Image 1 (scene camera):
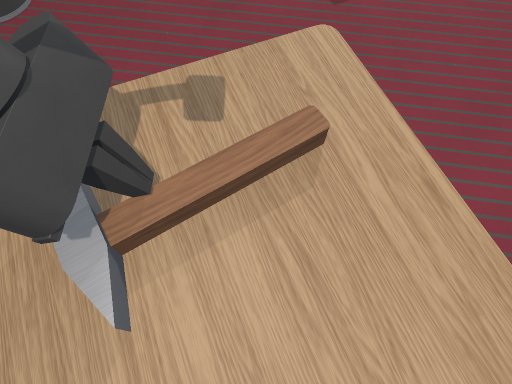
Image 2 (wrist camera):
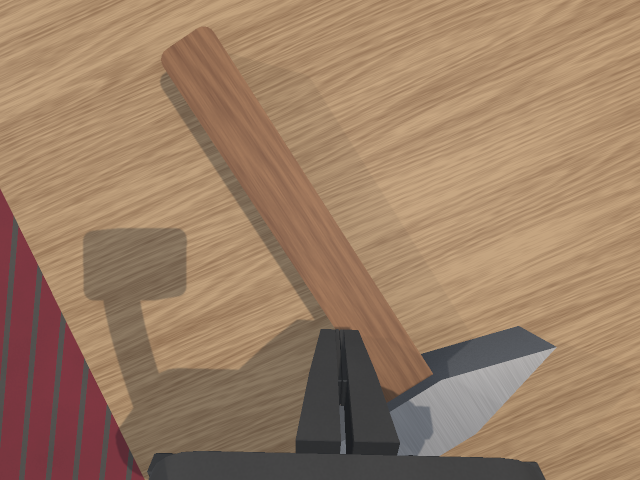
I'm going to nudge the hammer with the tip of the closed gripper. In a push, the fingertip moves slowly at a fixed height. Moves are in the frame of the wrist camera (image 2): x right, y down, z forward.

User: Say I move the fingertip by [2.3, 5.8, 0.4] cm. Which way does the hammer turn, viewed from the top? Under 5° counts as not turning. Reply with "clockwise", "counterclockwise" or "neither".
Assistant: counterclockwise

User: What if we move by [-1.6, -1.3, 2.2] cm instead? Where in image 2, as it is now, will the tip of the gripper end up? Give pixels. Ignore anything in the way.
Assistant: [303, 302]

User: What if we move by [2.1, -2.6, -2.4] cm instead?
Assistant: [399, 288]

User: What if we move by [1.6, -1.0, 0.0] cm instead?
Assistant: [373, 317]
